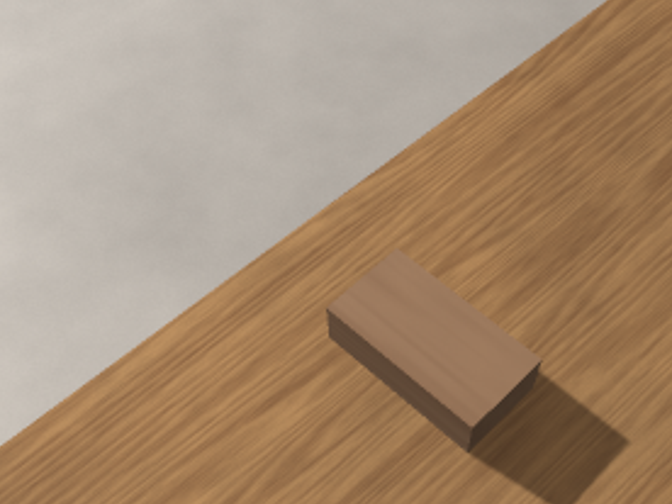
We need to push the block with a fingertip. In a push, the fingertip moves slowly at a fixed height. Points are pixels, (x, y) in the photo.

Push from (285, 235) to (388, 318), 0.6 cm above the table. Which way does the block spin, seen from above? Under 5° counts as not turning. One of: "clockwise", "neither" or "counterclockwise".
neither
